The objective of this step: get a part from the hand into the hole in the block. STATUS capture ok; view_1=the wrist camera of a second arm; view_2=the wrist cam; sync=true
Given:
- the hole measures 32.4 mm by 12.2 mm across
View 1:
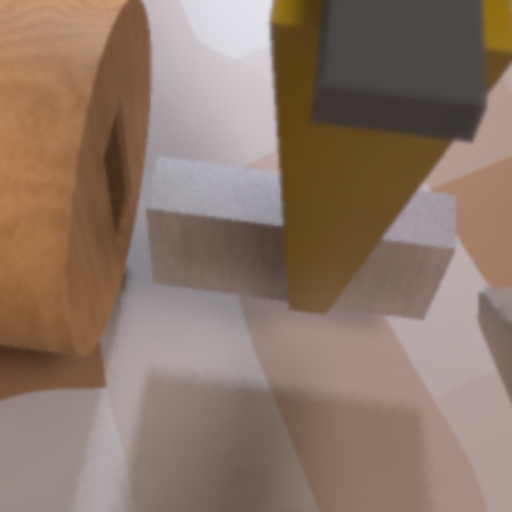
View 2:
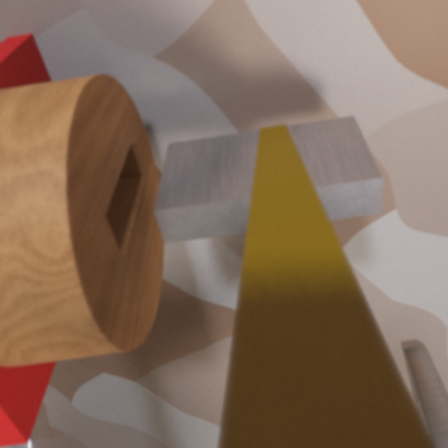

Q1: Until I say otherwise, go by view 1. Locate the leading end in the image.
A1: (155, 223)

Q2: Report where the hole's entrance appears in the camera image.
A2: (119, 176)

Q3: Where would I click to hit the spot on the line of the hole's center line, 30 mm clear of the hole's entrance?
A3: (267, 195)

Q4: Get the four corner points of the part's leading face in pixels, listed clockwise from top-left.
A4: (157, 156), (163, 235), (153, 283), (145, 207)

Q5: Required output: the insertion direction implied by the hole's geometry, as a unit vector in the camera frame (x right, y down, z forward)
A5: [-0.99, -0.12, 0.05]

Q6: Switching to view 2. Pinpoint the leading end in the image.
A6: (166, 189)

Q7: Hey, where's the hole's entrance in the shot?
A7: (128, 193)

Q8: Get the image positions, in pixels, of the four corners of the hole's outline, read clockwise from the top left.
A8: (133, 141), (144, 175), (123, 254), (107, 216)

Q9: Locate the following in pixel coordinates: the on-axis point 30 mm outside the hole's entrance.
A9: (239, 176)

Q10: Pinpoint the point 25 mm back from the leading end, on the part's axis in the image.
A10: (253, 177)

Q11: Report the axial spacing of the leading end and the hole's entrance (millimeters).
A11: 8.2

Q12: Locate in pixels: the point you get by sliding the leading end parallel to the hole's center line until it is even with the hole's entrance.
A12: (138, 193)

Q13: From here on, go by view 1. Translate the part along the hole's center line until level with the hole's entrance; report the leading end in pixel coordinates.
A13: (115, 217)

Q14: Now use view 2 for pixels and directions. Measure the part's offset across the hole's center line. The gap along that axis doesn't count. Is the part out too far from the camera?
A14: Yes

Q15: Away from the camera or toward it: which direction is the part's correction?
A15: Toward the camera.

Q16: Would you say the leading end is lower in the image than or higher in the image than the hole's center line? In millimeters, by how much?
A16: 0.6 mm lower

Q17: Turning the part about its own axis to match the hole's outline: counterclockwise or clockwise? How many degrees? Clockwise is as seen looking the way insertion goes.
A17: 0°
